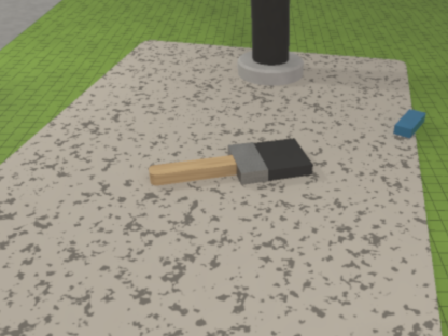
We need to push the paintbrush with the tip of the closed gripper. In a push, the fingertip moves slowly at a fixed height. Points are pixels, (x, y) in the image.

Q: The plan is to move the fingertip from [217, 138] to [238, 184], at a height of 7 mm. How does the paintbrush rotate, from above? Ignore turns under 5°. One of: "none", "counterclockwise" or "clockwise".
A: counterclockwise
